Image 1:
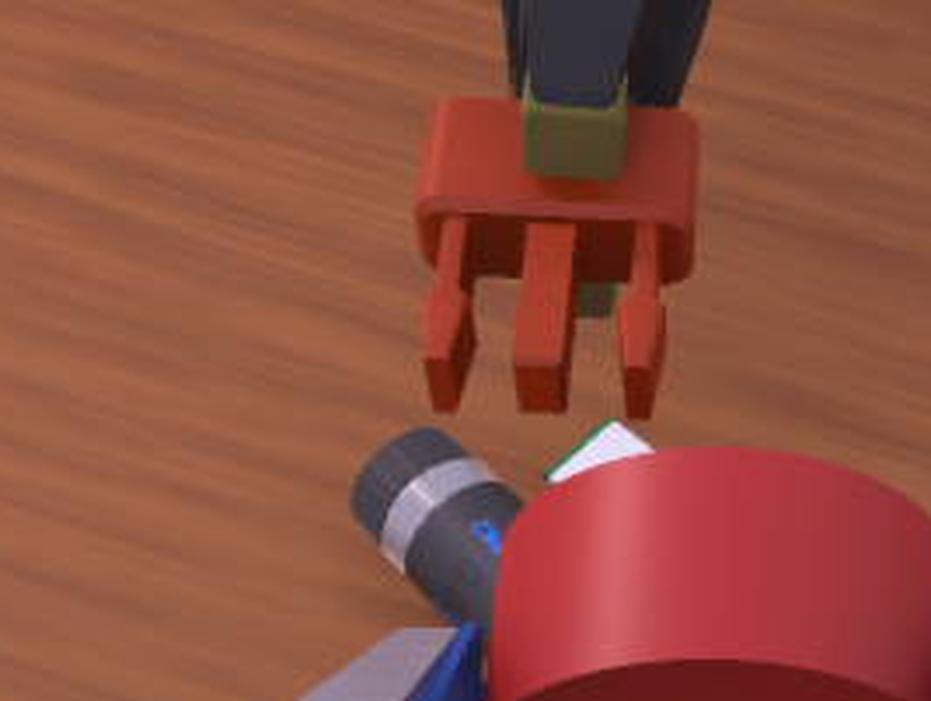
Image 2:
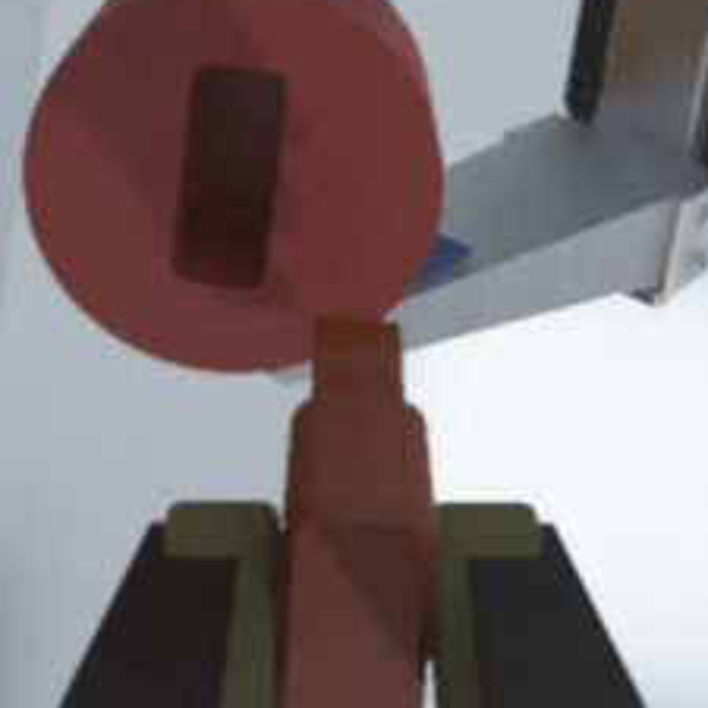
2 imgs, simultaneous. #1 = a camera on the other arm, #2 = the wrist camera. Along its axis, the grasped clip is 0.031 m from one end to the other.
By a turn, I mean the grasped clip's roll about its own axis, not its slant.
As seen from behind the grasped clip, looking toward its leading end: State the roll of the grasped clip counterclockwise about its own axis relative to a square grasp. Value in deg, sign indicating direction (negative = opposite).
-3

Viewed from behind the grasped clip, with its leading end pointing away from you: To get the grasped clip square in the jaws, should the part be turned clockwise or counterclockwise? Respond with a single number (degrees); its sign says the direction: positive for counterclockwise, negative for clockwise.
3

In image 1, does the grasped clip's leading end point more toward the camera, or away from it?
Toward

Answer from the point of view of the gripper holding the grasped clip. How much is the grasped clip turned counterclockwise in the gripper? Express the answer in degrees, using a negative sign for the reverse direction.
-3
